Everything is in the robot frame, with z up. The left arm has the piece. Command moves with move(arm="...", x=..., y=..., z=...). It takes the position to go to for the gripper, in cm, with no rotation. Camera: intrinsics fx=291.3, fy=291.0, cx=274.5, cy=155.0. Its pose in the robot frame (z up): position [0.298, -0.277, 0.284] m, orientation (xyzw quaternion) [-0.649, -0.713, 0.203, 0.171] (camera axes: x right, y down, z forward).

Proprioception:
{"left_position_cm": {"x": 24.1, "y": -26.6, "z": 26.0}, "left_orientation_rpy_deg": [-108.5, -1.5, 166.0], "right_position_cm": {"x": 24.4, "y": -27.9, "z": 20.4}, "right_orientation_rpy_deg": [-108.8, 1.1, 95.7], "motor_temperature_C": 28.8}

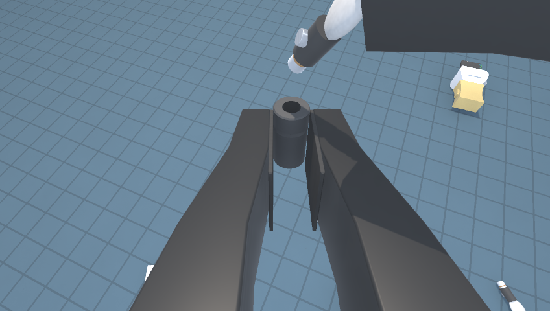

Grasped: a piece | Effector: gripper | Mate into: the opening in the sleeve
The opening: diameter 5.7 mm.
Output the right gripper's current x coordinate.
24.4 cm

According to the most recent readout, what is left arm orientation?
[-108.5, -1.5, 166.0]

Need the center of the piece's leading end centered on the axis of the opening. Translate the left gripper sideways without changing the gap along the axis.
move(arm="left", x=24.3, y=-26.6, z=26.0)
